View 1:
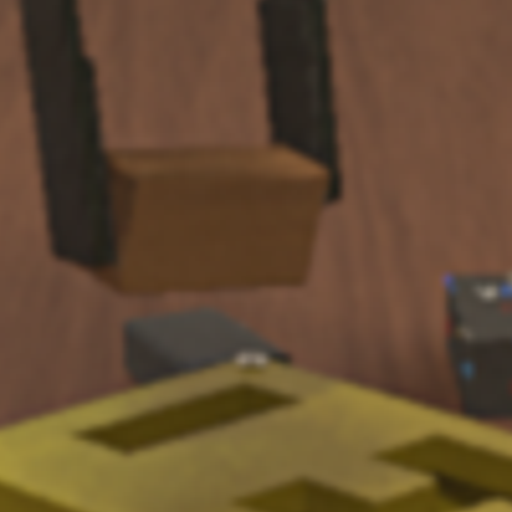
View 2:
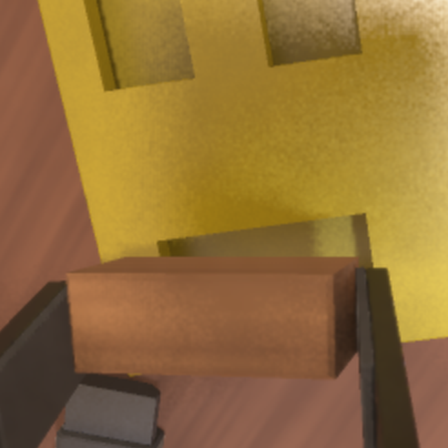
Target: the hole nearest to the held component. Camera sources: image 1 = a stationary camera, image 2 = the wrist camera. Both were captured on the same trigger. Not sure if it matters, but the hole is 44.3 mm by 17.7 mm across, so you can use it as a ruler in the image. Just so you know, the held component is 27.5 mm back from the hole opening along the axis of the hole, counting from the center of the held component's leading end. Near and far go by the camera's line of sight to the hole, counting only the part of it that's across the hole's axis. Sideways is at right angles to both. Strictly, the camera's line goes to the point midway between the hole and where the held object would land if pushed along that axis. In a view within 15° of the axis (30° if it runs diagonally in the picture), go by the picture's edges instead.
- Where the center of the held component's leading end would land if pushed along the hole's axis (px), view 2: (265,259)
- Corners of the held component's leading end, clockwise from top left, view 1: (78,269), (257,260), (300,285), (120,295)
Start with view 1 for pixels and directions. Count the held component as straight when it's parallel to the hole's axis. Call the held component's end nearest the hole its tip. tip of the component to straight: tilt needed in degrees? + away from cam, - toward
-2°
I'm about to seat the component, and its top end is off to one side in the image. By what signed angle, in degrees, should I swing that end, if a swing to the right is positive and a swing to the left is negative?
-11°
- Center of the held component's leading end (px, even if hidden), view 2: (243,300)
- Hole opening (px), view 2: (267,267)
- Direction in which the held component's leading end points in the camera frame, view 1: [-0.15, 0.88, 0.45]
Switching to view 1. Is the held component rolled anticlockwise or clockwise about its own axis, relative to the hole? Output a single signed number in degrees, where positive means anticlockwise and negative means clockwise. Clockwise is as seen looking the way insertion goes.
-6
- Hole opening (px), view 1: (188,417)
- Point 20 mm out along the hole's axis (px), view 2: (252,297)
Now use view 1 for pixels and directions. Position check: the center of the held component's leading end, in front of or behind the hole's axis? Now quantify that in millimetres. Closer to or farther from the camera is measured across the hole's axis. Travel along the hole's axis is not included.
1 mm in front
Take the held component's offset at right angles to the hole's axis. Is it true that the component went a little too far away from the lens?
No
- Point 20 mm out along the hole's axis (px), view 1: (184,314)
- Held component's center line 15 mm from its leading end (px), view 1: (204,199)
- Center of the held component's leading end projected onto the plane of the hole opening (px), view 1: (195,419)
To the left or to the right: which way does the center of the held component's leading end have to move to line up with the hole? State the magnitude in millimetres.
1 mm left
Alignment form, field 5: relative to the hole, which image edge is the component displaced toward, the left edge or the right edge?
Right edge
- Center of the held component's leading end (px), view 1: (190,277)
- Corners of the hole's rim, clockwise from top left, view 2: (156,241), (365,213), (377,294), (173,320)
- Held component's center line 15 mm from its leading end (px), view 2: (213,316)
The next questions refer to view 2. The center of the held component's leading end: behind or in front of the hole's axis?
In front
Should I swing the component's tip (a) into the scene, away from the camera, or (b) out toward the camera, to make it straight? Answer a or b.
b
